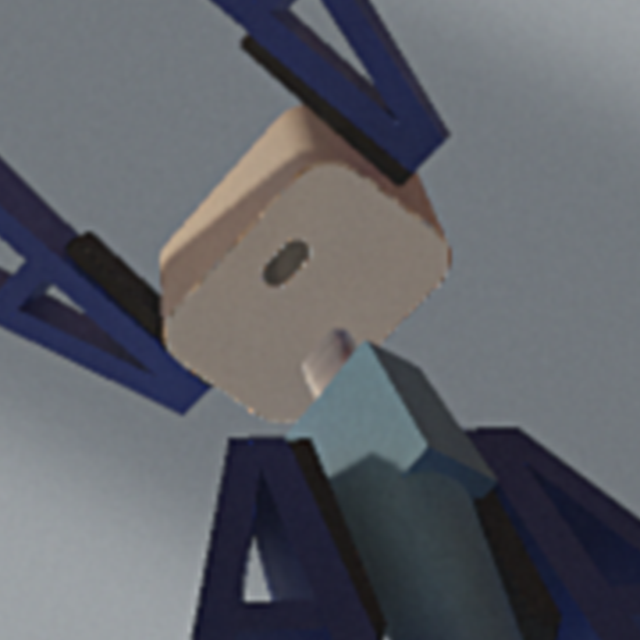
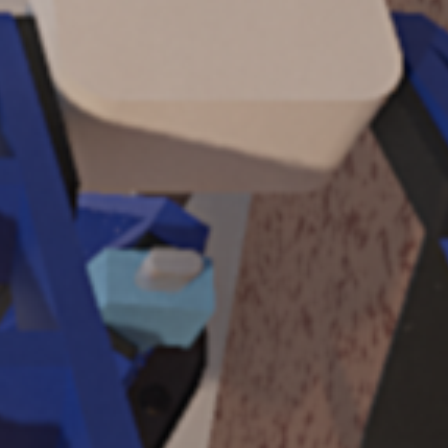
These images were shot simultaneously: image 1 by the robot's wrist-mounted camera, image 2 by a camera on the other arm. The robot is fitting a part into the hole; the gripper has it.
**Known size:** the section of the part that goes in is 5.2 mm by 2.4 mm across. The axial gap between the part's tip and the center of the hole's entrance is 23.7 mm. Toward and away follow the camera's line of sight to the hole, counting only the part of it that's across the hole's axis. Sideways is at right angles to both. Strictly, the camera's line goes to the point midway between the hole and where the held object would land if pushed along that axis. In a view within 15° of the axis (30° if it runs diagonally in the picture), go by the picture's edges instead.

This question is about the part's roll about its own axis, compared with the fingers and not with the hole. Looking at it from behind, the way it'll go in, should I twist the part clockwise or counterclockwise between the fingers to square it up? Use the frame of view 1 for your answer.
counterclockwise
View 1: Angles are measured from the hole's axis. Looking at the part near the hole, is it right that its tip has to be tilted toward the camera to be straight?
No
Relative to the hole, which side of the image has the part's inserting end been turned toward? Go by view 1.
Left
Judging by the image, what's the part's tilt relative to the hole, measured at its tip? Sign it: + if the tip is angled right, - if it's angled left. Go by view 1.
-6.2°
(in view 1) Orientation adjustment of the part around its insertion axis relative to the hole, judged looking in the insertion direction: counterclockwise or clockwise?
clockwise
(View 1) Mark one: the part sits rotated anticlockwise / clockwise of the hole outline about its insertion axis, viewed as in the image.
anticlockwise
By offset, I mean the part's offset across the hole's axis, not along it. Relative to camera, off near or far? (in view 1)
Near
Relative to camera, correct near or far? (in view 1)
Far
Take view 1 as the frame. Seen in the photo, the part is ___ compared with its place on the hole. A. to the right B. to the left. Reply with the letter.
A
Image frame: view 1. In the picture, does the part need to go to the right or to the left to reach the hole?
It needs to go to the left.
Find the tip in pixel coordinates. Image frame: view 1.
[326, 352]
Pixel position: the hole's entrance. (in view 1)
[285, 263]
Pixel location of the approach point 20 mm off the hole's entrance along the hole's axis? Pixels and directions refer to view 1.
[307, 364]
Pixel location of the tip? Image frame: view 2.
[176, 261]
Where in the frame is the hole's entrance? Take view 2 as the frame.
[200, 137]
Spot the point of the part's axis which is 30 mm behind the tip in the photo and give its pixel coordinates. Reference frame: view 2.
[117, 325]
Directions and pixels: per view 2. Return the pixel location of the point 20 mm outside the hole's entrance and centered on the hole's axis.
[151, 234]
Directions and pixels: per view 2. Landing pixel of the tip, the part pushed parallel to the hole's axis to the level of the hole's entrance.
[239, 149]
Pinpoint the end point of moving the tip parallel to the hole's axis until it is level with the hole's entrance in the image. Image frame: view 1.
[298, 233]
